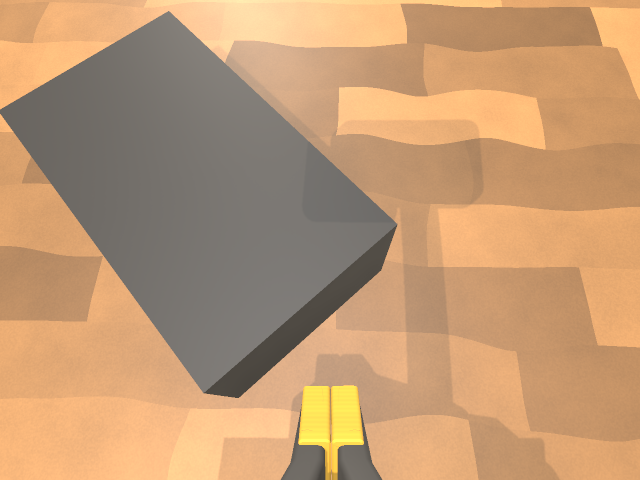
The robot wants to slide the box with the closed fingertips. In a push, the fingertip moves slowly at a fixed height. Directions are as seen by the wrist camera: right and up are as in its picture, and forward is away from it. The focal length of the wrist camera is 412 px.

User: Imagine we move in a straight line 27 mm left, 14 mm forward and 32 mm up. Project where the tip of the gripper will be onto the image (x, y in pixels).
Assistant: (256, 316)

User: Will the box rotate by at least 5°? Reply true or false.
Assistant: false
